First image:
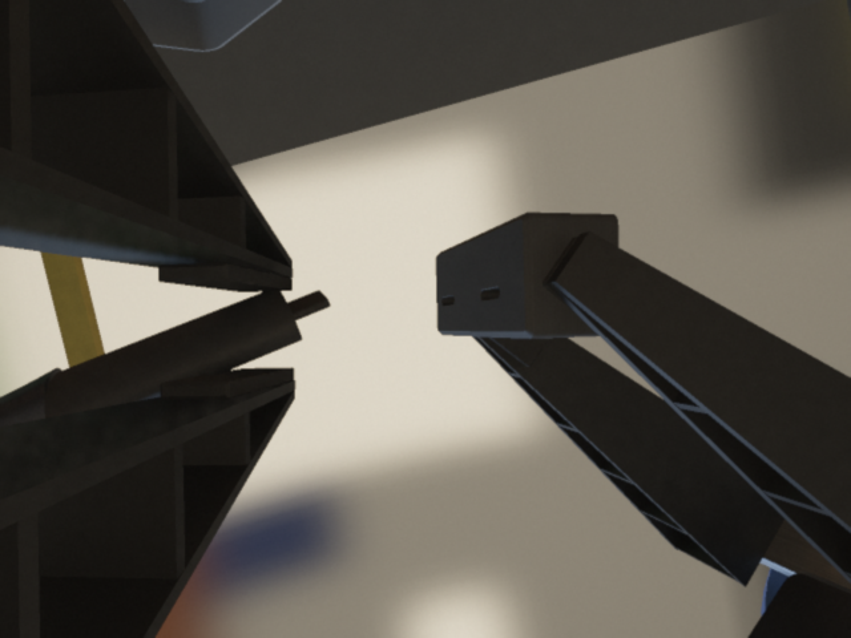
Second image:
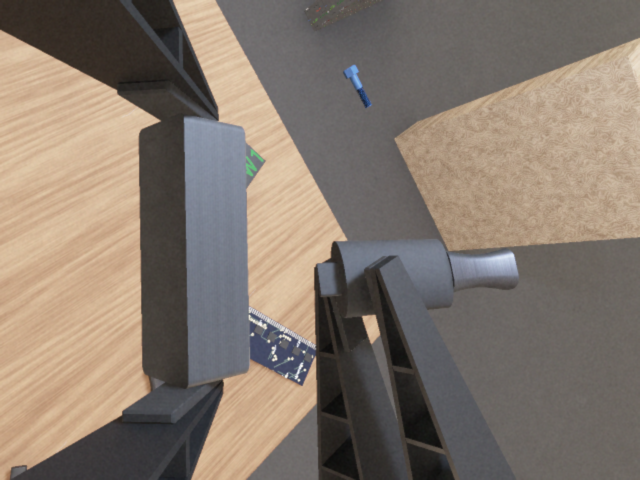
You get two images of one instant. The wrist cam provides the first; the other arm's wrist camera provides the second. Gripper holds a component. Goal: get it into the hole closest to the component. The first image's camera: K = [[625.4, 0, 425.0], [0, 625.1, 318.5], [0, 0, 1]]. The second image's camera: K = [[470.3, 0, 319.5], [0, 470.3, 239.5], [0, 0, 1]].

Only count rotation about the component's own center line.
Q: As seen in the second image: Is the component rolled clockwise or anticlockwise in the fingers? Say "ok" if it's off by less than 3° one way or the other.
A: anticlockwise
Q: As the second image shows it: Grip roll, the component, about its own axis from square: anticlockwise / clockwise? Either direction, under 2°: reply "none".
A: anticlockwise
